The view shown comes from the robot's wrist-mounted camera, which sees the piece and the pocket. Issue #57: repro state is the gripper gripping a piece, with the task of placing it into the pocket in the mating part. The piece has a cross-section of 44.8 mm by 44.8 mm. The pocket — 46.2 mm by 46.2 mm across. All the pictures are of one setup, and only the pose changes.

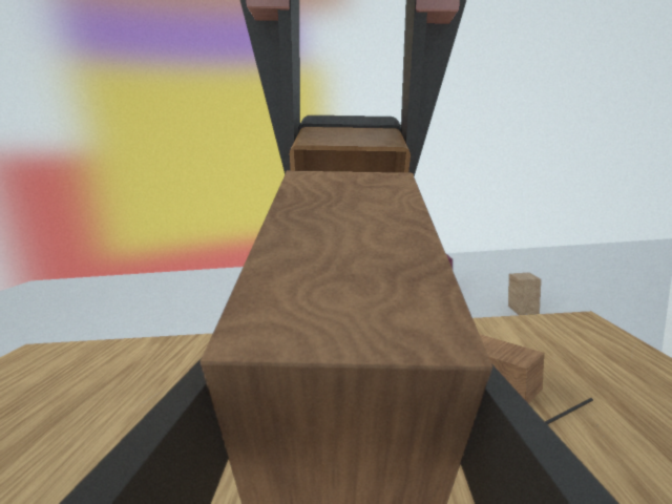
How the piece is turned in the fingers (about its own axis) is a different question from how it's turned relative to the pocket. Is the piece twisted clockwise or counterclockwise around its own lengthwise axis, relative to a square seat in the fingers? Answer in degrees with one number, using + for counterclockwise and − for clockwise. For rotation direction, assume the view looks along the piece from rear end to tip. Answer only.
0

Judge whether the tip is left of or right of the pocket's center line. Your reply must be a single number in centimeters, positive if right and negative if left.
0.00

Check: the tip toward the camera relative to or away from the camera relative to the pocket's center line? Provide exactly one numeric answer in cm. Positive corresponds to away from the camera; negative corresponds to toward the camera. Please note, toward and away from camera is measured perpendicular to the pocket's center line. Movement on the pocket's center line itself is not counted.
0.00

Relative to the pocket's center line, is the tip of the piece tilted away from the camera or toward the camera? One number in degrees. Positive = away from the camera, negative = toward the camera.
0

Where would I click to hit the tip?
(348, 227)

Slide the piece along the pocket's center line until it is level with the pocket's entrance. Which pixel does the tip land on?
(349, 202)

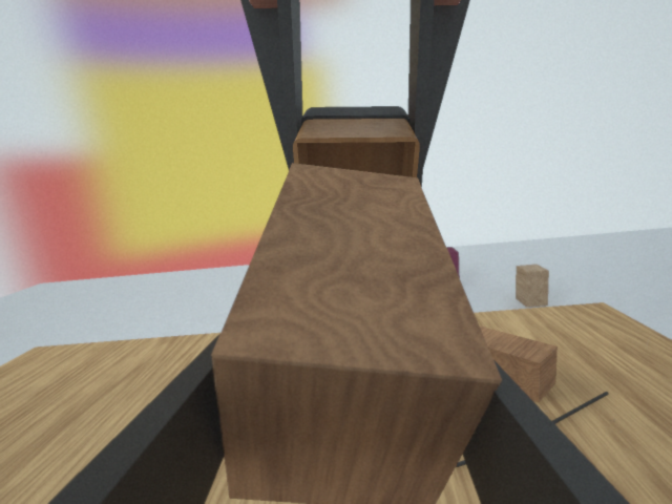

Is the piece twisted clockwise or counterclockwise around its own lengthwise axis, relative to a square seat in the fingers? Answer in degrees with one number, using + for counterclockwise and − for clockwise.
-6

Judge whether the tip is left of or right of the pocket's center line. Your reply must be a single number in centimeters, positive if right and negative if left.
-0.33

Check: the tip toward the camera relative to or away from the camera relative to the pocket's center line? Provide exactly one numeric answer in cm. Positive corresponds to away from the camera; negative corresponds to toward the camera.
0.37

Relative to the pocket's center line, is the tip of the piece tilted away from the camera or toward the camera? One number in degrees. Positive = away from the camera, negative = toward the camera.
0

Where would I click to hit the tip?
(347, 225)

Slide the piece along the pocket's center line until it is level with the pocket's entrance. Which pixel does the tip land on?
(348, 205)

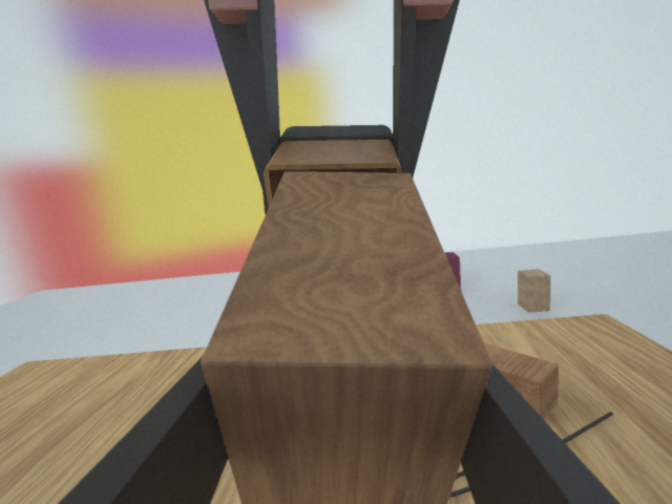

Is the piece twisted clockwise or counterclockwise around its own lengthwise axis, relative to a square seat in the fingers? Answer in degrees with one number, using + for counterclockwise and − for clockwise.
0

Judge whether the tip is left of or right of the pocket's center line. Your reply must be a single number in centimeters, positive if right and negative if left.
0.47

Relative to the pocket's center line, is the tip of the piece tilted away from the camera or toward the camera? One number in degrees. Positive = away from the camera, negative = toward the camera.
0

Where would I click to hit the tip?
(346, 228)

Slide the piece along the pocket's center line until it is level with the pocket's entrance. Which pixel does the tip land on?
(346, 227)

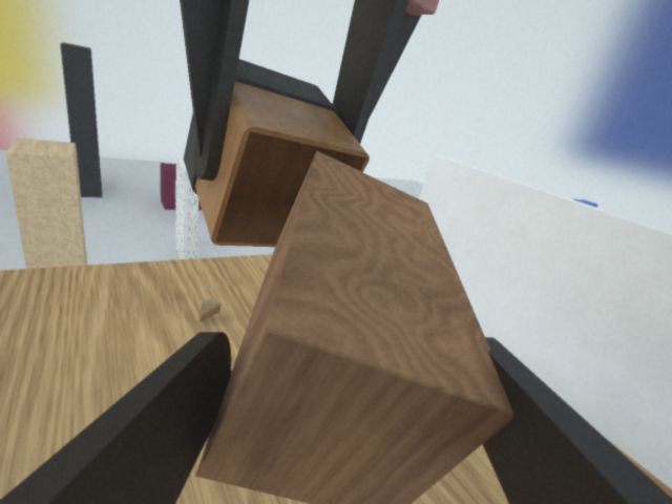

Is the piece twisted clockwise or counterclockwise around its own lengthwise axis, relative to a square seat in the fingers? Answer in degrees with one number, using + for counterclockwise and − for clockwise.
-25

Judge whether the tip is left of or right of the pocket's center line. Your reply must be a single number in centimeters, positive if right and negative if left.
1.33

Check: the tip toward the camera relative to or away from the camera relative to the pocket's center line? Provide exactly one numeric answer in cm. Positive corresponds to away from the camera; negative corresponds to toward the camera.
1.46

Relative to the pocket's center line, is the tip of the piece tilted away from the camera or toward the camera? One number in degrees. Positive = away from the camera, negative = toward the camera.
27

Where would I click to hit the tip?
(347, 227)

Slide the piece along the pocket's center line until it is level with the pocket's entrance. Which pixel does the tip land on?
(333, 205)
